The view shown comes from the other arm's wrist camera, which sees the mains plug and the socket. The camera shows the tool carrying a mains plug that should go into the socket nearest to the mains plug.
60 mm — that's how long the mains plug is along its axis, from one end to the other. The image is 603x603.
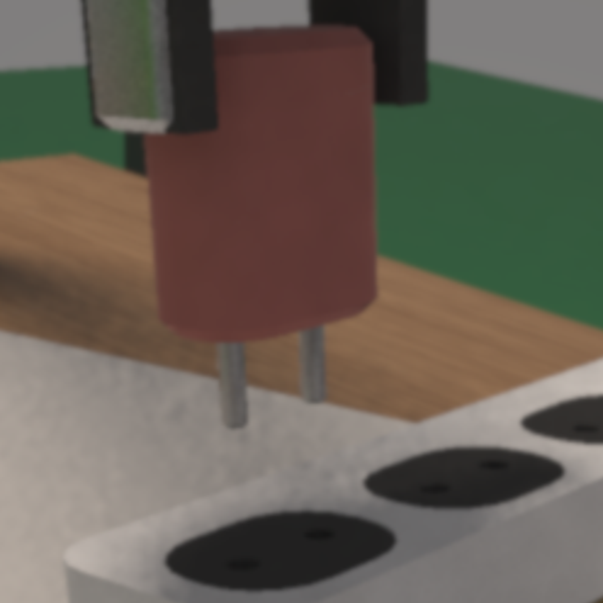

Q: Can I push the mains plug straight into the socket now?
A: Yes. It's lined up and straight, so guide it straight in.
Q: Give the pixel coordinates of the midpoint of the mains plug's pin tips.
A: [275, 413]
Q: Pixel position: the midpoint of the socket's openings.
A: [282, 548]
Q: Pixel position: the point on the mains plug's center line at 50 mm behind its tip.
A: [260, 100]
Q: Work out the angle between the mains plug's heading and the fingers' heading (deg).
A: 0°
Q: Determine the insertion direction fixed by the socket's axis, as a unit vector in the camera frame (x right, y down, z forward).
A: [0.02, 0.92, 0.39]
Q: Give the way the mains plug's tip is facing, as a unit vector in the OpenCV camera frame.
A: [0.01, 0.92, 0.39]
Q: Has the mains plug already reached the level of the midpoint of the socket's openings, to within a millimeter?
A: No
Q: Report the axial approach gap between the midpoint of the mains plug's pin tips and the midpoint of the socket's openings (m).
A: 0.024 m
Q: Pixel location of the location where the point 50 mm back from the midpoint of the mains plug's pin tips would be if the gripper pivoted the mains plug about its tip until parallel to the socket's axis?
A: [260, 100]
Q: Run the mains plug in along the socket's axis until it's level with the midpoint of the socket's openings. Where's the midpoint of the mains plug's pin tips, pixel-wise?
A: [282, 548]
